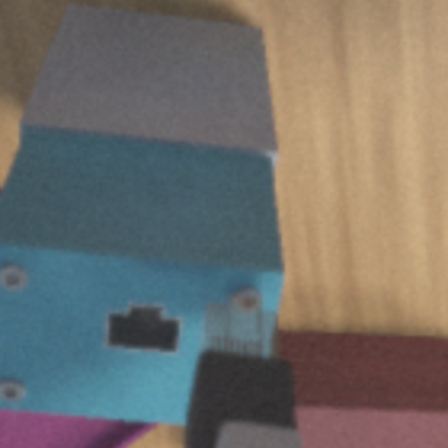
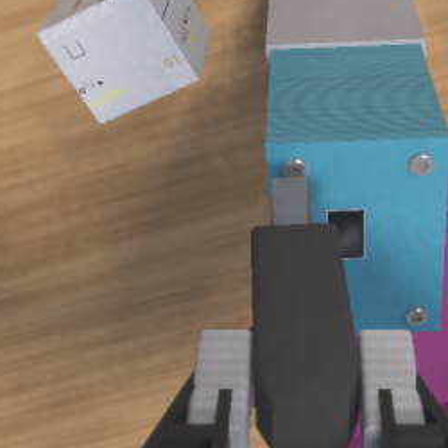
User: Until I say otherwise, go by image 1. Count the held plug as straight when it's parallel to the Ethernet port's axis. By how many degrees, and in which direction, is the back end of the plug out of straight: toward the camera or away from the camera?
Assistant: 3°, away from the camera

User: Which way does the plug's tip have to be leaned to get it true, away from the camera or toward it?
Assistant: Away

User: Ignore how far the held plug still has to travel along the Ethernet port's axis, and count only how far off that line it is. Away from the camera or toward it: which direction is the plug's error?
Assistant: Toward the camera.

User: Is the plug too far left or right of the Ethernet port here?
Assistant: right
